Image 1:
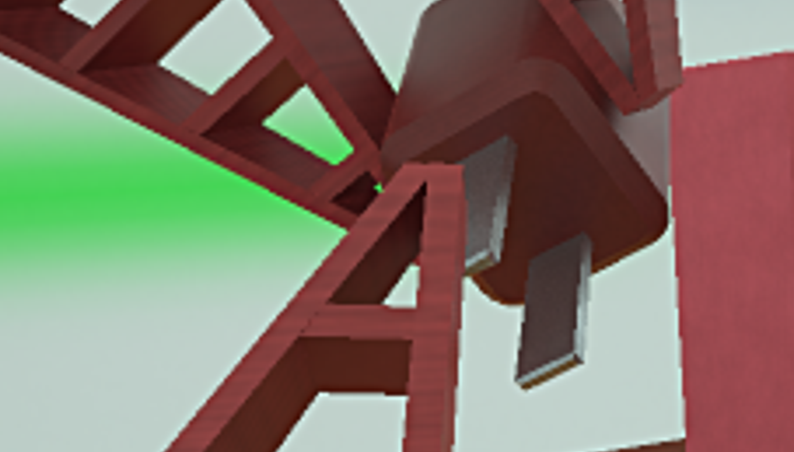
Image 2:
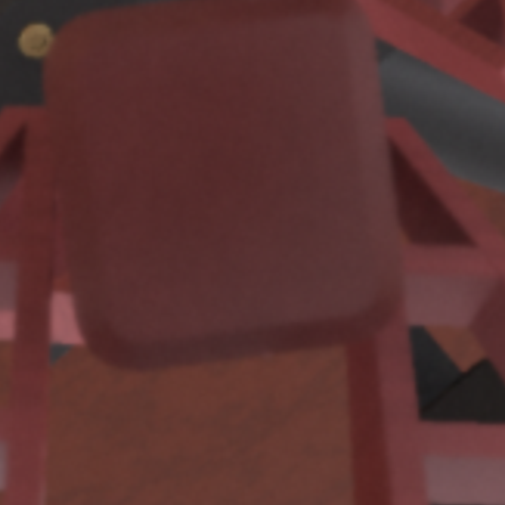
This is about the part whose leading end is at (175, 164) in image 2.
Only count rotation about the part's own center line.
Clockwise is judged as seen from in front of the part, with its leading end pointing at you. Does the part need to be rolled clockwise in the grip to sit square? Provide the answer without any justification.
No
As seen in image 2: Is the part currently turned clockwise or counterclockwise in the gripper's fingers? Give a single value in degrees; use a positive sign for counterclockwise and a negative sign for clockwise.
+9
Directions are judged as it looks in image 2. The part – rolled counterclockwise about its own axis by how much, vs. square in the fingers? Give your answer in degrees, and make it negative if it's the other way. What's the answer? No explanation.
+9
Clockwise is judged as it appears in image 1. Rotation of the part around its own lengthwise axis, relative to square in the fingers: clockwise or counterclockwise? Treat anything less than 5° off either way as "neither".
Clockwise
